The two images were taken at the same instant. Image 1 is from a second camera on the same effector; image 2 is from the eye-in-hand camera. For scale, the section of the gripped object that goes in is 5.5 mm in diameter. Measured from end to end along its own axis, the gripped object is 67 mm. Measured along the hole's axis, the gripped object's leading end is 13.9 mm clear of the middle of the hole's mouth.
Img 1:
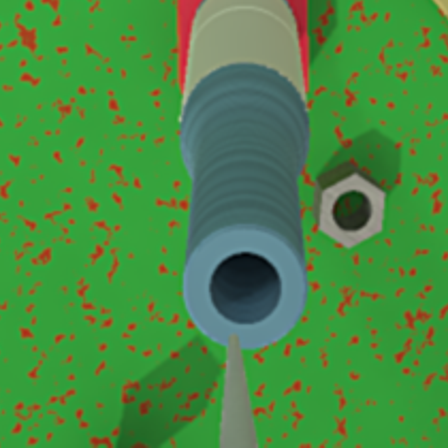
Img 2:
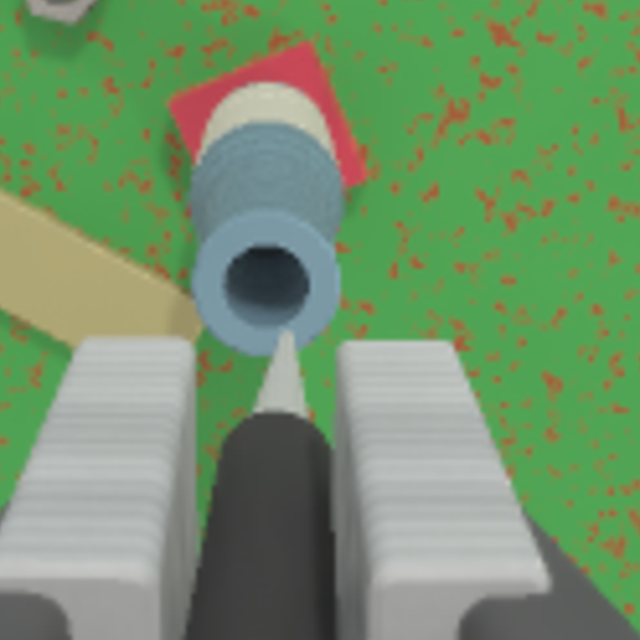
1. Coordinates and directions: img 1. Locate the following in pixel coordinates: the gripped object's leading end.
[233, 338]
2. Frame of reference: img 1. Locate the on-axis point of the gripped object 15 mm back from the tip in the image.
[237, 428]
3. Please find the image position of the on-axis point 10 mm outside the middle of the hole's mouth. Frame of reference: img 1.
[245, 335]
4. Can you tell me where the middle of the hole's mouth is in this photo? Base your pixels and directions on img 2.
[266, 286]
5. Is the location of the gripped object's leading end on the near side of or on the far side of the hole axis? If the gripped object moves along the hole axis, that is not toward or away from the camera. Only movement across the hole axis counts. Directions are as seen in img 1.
near side
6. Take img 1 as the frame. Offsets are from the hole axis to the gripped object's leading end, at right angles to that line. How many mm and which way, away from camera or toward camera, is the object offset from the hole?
2 mm toward the camera.
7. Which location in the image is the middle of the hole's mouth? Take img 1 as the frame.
[245, 288]
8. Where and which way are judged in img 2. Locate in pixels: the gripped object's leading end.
[286, 336]
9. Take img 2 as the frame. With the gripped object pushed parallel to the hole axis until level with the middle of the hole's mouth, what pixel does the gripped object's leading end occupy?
[285, 297]
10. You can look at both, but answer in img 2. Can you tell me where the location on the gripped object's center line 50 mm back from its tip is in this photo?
[266, 572]
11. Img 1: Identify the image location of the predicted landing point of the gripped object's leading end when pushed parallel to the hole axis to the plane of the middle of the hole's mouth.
[234, 273]
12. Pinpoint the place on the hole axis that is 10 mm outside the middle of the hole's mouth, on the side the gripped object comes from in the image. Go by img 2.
[266, 312]
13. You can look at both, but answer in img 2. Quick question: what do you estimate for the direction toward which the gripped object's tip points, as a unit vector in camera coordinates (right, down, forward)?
[0.05, -0.31, 0.95]
